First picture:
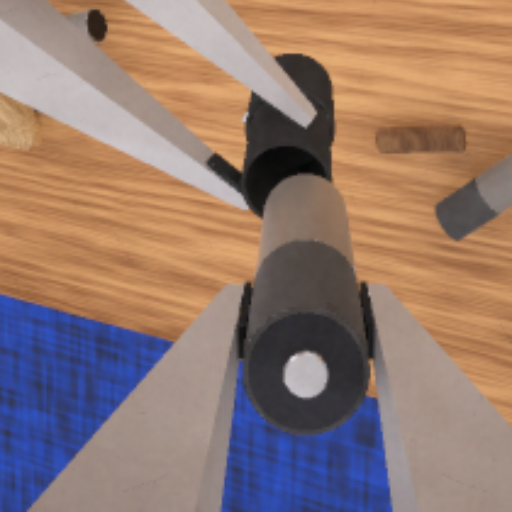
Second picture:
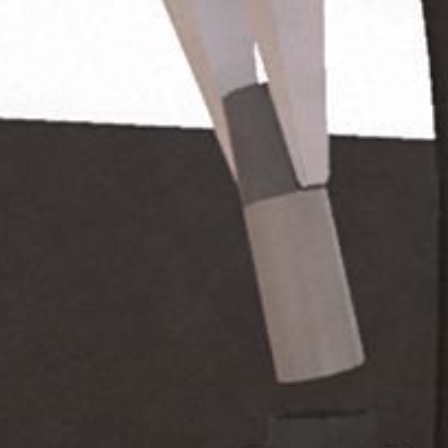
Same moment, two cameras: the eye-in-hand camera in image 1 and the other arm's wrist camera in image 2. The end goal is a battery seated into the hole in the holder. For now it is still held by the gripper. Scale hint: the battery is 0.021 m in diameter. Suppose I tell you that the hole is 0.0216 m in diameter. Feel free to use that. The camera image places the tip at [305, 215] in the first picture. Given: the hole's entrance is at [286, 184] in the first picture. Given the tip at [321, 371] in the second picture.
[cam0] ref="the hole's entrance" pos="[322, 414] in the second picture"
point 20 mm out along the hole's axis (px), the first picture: [283, 228]
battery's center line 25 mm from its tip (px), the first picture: [305, 257]
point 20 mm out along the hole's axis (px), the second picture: [318, 322]
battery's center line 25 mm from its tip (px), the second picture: [299, 266]
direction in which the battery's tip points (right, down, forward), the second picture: [0.22, 0.96, -0.18]
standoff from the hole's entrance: 8.9 mm
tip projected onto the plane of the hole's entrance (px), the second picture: [323, 411]
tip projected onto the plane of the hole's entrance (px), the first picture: [305, 196]
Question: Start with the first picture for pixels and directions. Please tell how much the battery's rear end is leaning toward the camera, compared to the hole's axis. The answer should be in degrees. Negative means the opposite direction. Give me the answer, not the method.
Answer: 12
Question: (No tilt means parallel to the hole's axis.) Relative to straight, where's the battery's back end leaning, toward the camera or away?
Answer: It's leaning toward the camera.
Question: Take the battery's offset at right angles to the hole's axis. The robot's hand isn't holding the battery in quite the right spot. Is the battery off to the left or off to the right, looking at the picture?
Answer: It's off to the right.
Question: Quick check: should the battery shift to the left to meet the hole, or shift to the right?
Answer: It should shift to the left.
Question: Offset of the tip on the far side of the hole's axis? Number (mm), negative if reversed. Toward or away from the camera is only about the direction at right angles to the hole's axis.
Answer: 3.3
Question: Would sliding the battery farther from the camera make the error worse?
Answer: Yes
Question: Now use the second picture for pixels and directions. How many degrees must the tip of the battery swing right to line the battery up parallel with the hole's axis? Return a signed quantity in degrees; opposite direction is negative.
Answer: -10
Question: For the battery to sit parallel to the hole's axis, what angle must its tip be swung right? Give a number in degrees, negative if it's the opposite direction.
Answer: -10
